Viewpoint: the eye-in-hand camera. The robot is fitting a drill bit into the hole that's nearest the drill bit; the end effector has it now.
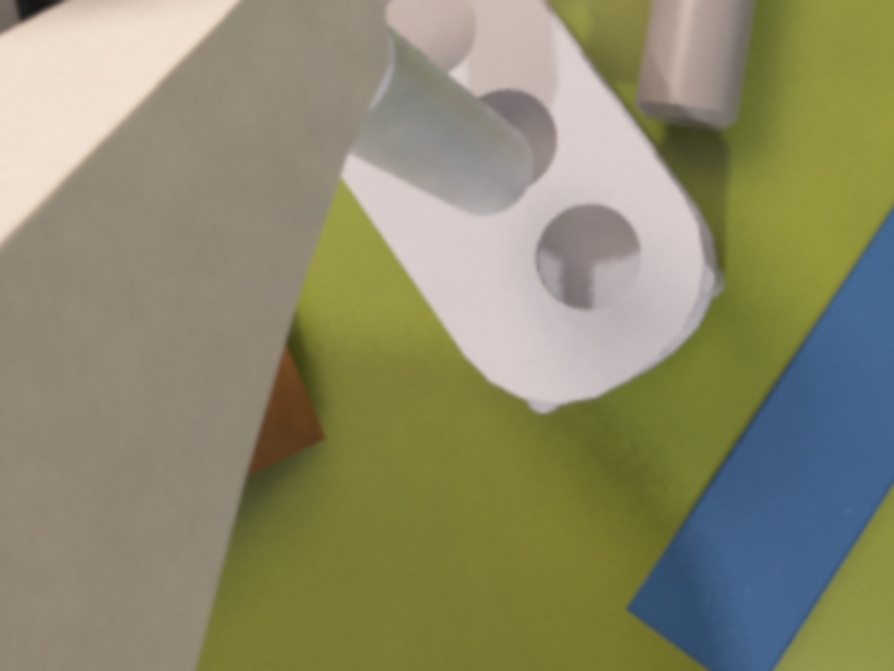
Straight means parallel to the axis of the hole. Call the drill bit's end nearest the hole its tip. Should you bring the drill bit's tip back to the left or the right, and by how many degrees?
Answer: The left, 3°
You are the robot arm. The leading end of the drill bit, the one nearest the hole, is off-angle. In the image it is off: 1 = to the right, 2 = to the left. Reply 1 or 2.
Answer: 1
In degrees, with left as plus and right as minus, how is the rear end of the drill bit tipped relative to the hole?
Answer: +3°
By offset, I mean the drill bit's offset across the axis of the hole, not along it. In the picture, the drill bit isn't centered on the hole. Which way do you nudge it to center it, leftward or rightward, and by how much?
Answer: Leftward, 1 mm
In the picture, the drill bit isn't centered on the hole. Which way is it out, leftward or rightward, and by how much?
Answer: Rightward, 1 mm
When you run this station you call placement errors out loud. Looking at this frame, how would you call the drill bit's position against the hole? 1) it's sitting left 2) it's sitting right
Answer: 2
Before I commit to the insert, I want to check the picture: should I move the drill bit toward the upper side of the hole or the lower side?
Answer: Move it toward the upper side in the picture.
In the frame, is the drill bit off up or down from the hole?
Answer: down
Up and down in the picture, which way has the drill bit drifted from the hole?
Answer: Down
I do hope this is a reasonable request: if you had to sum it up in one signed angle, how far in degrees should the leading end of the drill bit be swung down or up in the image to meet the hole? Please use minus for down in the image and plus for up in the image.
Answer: +5°
